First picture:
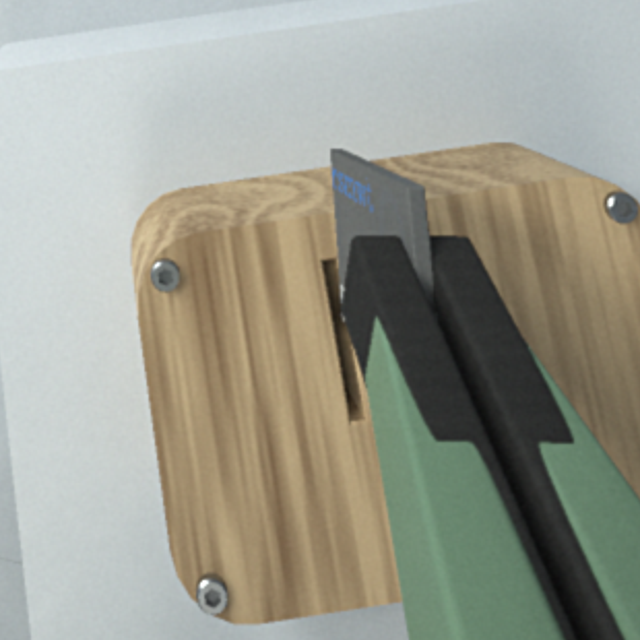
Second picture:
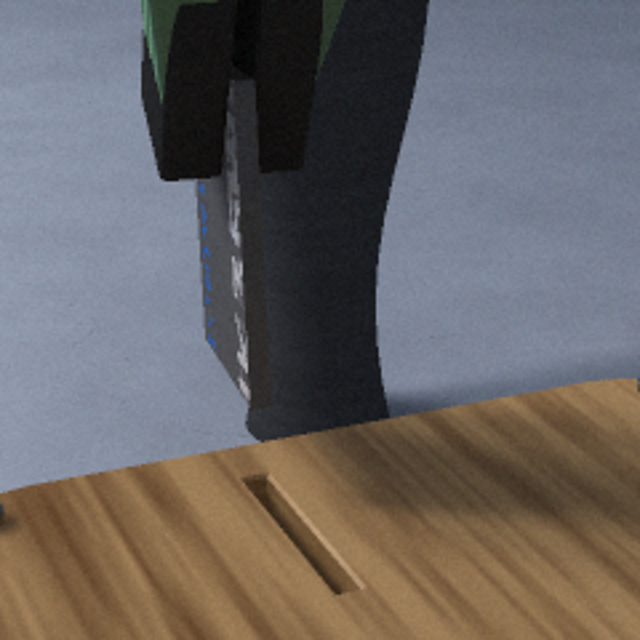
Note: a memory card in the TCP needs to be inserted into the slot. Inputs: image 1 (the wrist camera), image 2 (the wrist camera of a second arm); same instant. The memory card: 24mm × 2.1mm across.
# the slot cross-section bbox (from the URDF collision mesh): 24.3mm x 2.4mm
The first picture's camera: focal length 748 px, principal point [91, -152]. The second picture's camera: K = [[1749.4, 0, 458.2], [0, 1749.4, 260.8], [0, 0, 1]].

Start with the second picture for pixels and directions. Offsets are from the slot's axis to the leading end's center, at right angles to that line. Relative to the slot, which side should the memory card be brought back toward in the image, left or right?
Right
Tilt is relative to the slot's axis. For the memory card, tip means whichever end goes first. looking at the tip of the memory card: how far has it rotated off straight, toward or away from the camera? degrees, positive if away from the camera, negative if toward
-5°
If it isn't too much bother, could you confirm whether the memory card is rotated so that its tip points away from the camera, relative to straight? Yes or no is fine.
No
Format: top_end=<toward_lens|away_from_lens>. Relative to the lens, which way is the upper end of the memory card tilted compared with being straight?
top_end=away_from_lens
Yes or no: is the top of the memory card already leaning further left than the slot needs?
yes
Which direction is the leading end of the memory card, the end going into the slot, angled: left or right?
right
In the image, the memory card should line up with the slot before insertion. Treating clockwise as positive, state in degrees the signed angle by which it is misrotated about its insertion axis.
+8°
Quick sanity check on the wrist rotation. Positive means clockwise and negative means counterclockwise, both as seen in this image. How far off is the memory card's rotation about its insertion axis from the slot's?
8°
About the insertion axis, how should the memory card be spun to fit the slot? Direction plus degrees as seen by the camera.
CCW 8°
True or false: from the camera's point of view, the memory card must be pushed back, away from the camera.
False
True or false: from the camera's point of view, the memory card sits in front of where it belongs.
False
